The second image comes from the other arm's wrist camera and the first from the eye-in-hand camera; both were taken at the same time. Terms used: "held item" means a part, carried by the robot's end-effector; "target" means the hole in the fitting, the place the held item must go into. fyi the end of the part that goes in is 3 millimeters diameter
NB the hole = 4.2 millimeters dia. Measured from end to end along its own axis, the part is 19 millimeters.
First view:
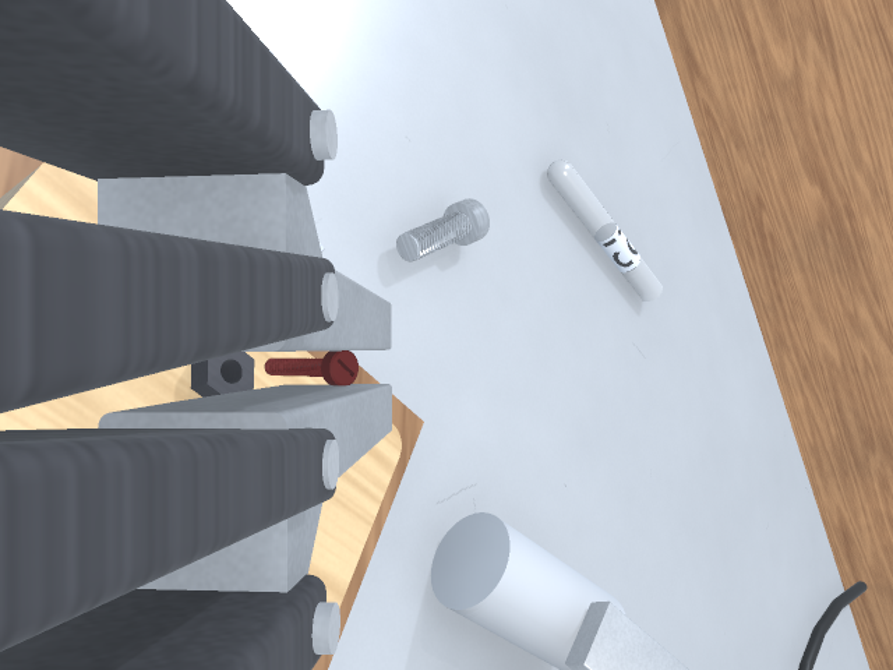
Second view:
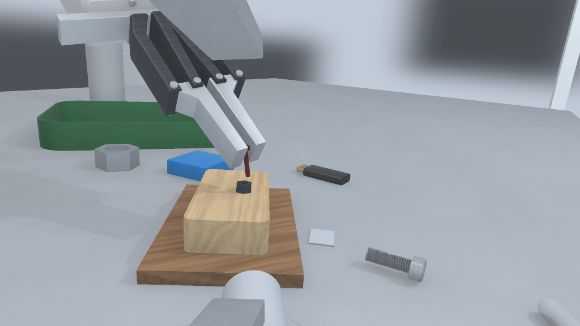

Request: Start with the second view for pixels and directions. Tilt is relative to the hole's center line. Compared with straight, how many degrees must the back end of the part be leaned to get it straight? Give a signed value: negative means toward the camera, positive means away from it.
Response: +5°
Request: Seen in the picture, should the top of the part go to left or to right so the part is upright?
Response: right
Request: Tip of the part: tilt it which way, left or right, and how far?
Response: 8° to the left
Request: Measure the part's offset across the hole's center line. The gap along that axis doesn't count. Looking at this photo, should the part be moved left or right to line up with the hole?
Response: It should be moved left.
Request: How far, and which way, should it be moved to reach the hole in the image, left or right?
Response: 2.3 mm left
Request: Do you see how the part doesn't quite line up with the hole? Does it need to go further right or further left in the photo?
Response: It needs to go further left.
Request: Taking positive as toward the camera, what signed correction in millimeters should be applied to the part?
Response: -3.5 mm
